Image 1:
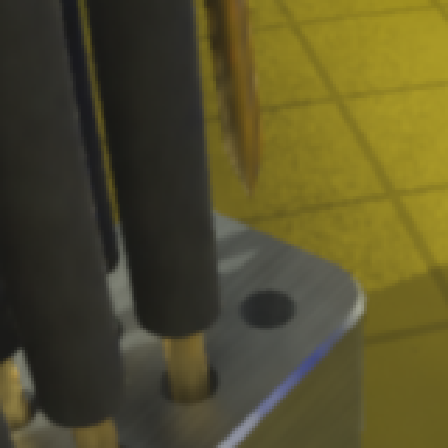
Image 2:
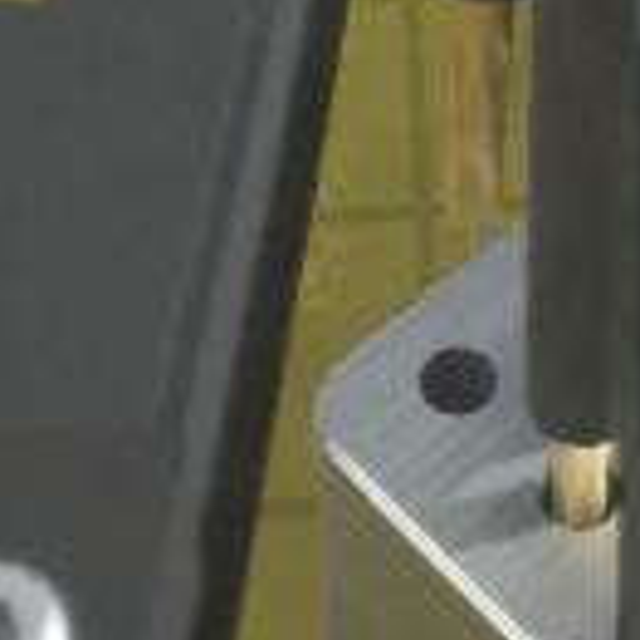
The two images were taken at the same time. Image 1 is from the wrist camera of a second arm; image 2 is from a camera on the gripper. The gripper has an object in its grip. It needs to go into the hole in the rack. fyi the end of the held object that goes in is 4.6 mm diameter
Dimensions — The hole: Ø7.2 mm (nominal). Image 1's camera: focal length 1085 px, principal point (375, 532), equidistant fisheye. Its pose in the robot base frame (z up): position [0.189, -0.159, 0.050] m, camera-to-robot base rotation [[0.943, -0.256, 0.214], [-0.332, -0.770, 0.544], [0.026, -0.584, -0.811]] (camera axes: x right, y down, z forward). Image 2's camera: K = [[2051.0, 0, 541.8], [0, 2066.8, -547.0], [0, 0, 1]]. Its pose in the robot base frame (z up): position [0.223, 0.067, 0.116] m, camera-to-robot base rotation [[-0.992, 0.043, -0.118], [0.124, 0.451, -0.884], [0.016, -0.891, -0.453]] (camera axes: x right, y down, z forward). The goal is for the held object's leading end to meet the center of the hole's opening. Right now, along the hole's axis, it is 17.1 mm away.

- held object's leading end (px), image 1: (250, 195)
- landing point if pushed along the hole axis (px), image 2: (469, 391)
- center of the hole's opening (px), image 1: (267, 309)
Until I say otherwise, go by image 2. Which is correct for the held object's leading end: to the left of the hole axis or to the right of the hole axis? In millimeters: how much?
right, 1.0 mm
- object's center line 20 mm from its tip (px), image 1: (231, 39)
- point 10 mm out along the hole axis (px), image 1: (263, 247)
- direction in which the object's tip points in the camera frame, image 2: [-0.06, 0.85, 0.52]
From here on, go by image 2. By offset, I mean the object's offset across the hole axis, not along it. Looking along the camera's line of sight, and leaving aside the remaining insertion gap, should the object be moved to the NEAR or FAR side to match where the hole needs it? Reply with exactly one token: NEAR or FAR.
FAR
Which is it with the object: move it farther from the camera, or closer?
Move it farther from the camera, 1.1 mm.
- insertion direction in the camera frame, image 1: [-0.03, 0.58, 0.81]
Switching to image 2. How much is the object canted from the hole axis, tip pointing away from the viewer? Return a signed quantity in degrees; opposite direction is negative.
4
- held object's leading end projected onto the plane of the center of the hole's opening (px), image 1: (258, 304)
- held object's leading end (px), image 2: (469, 253)
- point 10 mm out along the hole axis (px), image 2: (457, 302)
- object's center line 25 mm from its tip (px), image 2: (483, 47)
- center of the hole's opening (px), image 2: (457, 380)
